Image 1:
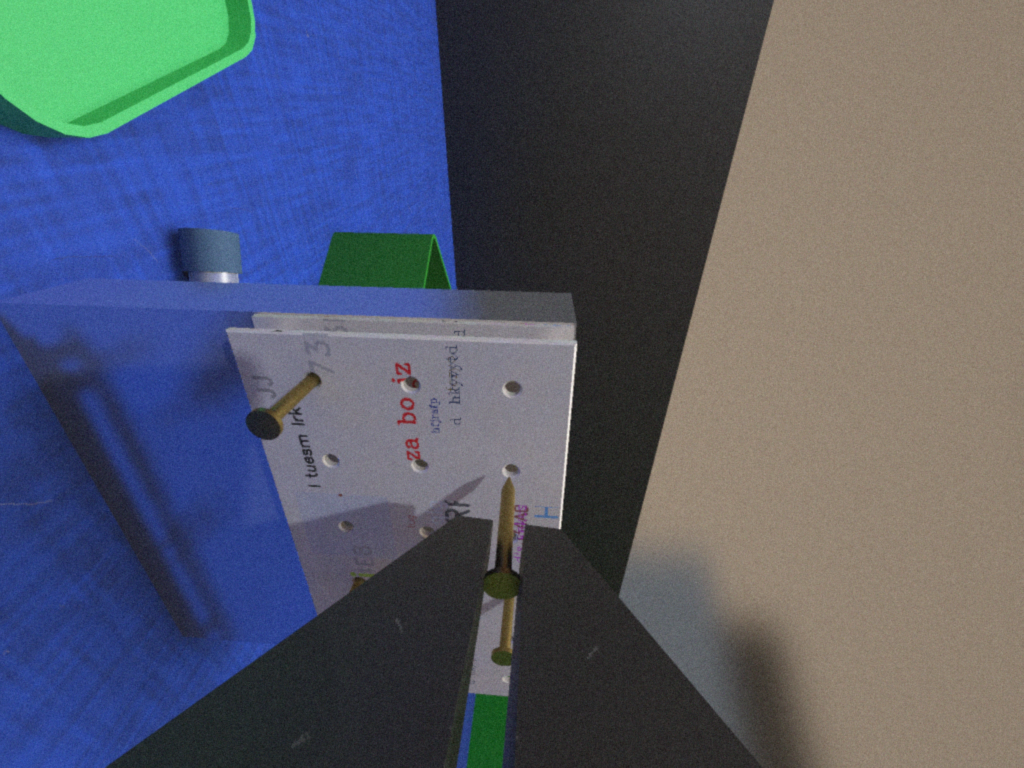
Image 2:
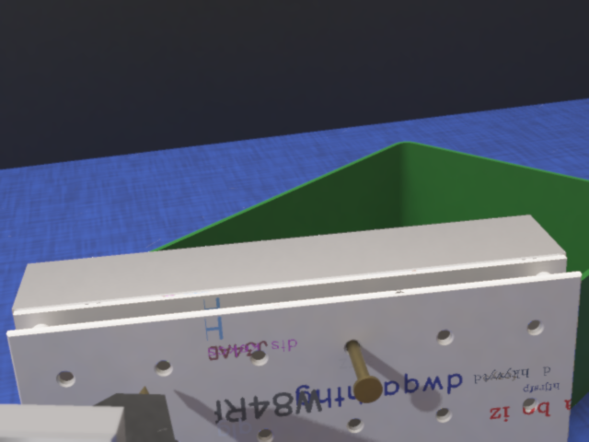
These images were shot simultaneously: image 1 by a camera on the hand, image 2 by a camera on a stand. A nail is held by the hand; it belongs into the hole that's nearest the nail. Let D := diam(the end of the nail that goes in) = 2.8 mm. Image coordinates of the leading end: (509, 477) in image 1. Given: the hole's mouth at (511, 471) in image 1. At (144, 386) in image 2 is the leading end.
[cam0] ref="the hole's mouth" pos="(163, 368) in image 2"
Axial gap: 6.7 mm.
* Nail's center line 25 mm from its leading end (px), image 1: (502, 579)
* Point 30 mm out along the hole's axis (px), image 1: (497, 587)
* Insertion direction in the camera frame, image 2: [-0.12, -0.39, 0.91]
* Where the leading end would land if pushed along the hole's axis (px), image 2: (145, 370)
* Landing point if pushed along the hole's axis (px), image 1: (511, 457)
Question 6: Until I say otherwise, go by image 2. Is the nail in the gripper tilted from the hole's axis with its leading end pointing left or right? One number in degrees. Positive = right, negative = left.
+1
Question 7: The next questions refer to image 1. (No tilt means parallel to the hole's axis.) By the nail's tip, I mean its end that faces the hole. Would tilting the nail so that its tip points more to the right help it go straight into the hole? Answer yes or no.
yes
